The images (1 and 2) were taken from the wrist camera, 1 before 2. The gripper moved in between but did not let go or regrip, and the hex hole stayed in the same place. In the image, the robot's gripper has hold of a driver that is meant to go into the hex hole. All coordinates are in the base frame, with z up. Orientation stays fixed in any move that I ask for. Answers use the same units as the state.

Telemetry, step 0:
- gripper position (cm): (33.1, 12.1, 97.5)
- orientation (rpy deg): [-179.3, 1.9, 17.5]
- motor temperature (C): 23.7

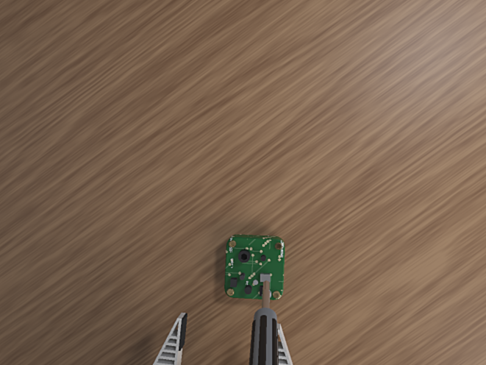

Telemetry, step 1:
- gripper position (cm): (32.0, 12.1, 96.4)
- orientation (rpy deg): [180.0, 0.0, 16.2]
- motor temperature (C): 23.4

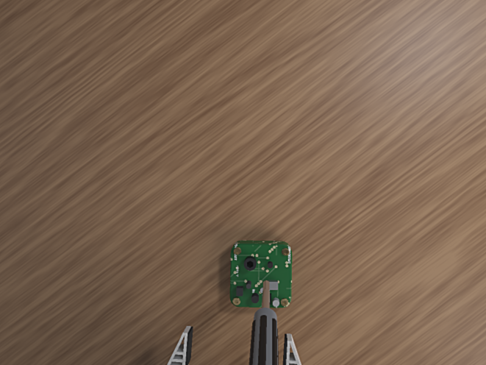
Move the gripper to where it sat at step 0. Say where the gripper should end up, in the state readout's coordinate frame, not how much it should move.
(33.1, 12.1, 97.5)

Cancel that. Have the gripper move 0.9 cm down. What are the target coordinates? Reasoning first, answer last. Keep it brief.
Now at (32.0, 12.1, 96.4)
Move by (0.0, 0.0, -0.9)
x: 32.0 + 0.0 = 32.0
y: 12.1 + 0.0 = 12.1
z: 96.4 - 0.9 = 95.5
Final answer: (32.0, 12.1, 95.5)
